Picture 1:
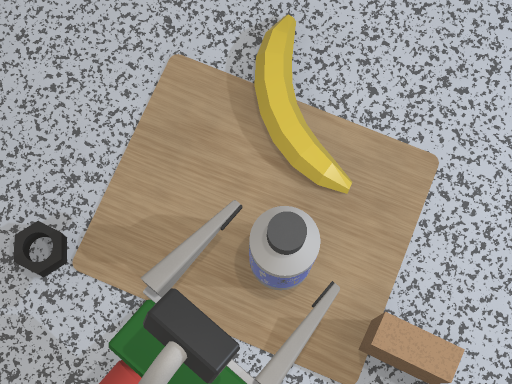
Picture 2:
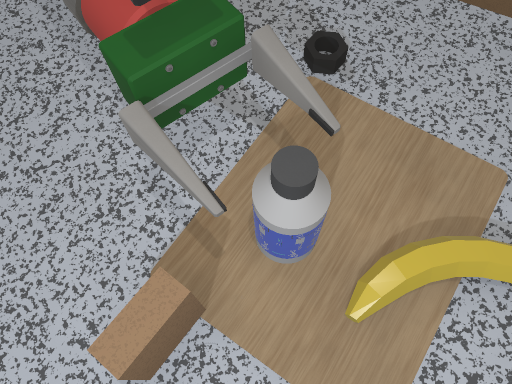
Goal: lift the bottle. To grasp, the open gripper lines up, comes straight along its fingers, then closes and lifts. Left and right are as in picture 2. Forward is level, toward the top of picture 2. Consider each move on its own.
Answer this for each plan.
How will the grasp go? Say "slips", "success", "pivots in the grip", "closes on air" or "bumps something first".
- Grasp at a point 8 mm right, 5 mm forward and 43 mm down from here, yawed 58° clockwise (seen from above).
success
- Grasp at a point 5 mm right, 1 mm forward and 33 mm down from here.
success
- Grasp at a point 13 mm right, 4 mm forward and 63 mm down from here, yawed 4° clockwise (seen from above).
success
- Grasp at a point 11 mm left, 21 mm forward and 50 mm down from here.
closes on air
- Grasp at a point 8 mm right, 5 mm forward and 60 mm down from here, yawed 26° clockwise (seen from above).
success
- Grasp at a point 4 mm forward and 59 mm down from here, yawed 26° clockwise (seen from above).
success
